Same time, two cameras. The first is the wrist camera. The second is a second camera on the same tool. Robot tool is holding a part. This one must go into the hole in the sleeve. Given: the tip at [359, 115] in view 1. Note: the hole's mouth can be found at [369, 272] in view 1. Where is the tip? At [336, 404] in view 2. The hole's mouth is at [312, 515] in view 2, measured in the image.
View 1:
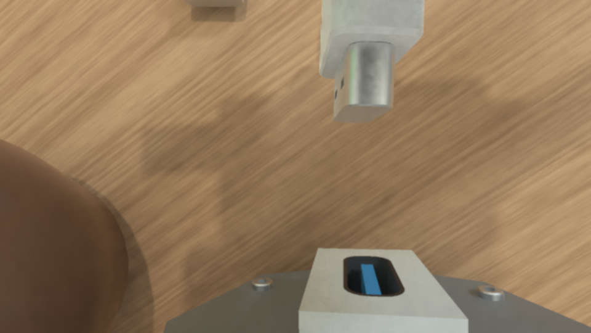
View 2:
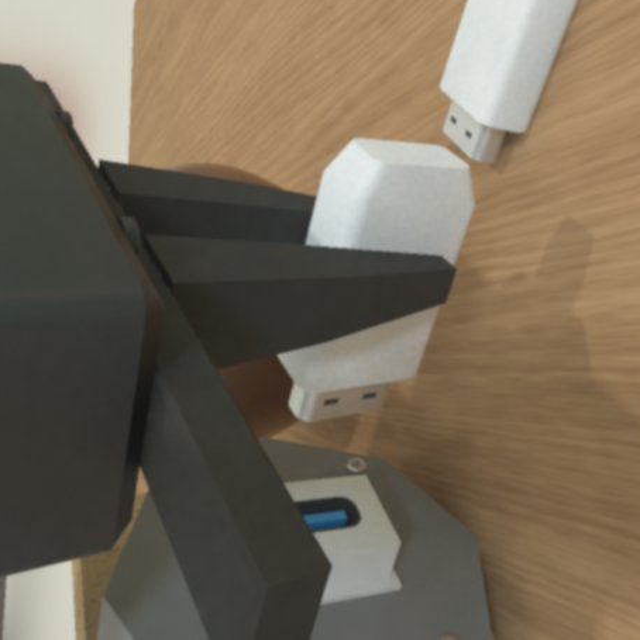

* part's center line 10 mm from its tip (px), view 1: [361, 54]
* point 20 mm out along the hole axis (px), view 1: [367, 151]
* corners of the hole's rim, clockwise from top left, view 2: [261, 507], [349, 497], [362, 523], [271, 536]
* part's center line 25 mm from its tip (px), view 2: [371, 289]
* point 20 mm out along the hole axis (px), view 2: [334, 434]
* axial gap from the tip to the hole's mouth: 25.8 mm
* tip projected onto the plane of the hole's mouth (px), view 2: [308, 511]
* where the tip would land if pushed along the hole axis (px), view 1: [361, 273]

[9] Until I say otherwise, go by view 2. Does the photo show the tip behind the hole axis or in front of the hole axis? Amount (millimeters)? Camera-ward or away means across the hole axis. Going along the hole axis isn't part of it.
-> 0.9 mm behind

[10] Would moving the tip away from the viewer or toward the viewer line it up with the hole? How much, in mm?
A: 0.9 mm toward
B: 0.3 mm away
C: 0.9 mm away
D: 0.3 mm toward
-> A

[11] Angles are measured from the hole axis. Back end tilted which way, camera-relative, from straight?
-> Toward the camera.

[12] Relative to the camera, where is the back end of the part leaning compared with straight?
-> Toward the camera

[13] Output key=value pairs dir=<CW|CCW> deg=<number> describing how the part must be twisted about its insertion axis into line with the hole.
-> dir=CW deg=8.5

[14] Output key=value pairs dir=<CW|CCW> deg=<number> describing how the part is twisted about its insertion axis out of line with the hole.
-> dir=CCW deg=8.5

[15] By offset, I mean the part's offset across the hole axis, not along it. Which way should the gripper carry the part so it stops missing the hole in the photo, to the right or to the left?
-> It should carry it to the right.

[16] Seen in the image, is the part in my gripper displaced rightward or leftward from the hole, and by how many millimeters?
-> Leftward, 1.0 mm

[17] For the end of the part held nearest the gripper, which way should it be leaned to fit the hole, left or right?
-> left

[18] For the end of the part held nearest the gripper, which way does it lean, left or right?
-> right

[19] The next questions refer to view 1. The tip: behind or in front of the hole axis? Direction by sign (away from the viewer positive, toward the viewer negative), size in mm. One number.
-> -0.6
